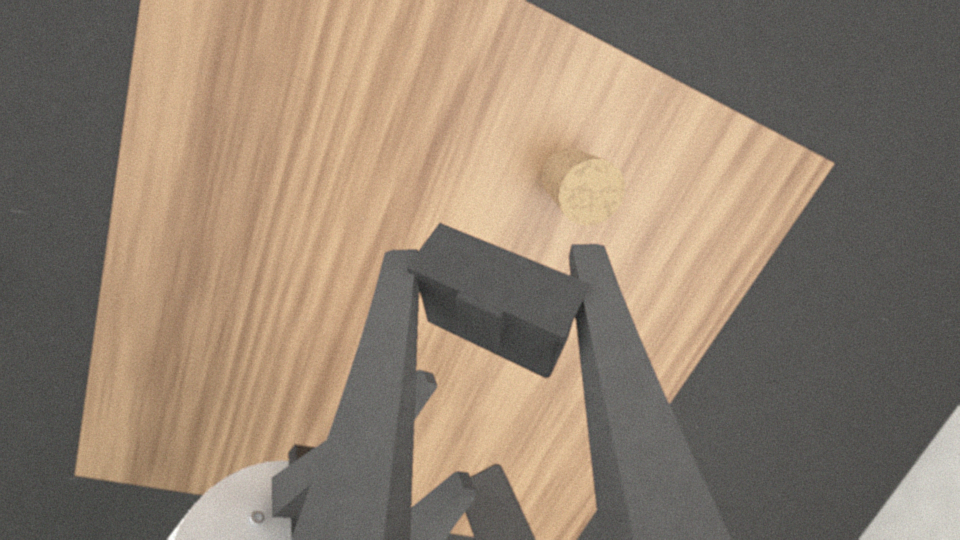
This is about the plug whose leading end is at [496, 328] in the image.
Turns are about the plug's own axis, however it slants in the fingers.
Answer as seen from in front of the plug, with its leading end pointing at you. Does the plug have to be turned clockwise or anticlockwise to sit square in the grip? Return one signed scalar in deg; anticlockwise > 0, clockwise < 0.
-29
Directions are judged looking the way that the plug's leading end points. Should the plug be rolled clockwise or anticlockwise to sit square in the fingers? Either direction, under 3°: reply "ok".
anticlockwise
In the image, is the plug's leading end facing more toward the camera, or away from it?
away
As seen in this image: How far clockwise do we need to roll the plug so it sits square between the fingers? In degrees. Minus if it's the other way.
-29
